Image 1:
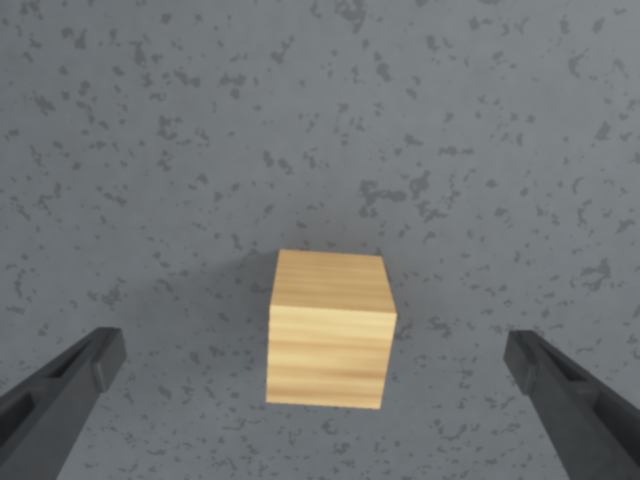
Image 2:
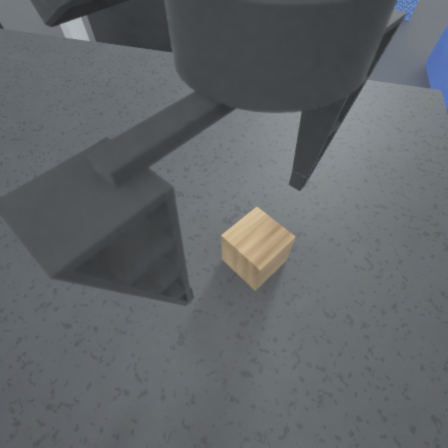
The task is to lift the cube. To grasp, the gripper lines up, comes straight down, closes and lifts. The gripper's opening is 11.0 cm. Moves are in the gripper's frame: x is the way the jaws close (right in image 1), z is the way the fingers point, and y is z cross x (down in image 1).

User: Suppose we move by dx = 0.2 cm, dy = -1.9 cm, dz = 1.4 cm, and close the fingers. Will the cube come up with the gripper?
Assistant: No.
